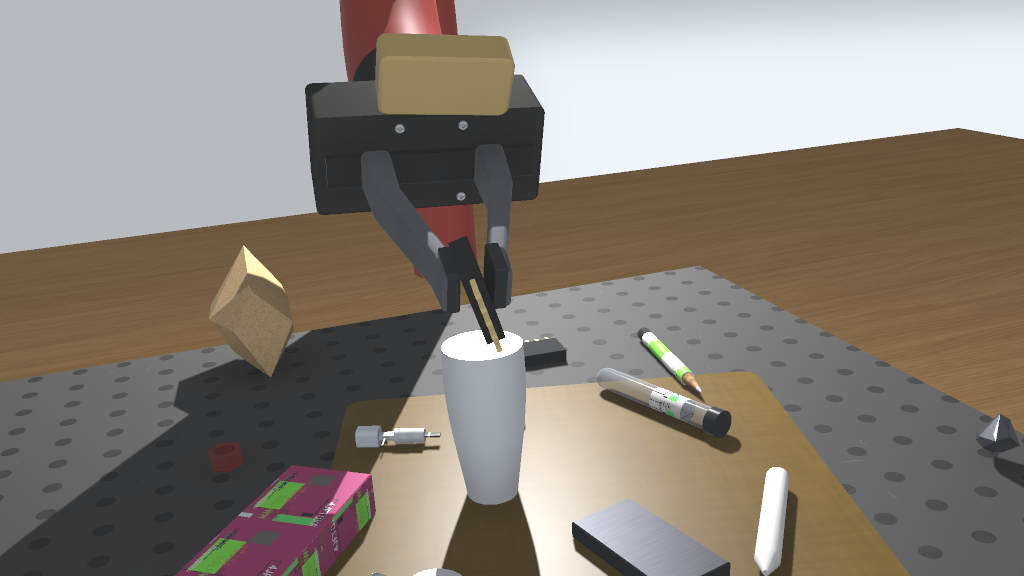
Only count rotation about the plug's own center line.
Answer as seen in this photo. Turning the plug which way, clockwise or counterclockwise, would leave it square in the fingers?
clockwise
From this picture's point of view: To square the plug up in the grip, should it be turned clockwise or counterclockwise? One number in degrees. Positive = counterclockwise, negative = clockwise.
-20
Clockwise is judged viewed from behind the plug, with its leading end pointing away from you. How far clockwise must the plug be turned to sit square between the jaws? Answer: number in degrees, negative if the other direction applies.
-20
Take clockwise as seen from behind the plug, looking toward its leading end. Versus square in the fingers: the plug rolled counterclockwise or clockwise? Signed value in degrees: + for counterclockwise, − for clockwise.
-20
